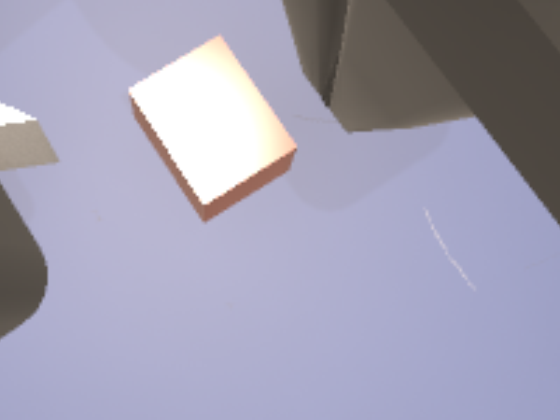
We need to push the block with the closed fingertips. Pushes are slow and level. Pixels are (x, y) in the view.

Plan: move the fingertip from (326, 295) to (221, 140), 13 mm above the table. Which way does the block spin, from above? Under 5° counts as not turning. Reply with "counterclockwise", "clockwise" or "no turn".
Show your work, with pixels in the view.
In the view, it goes mostly up.
The center of mass is at (211, 131). Projected to the push's height, it's at (211, 124).
The push's line passes through the center of mass.
Pushing up, through the center of mass, slides it with almost no turn.
Answer: no turn
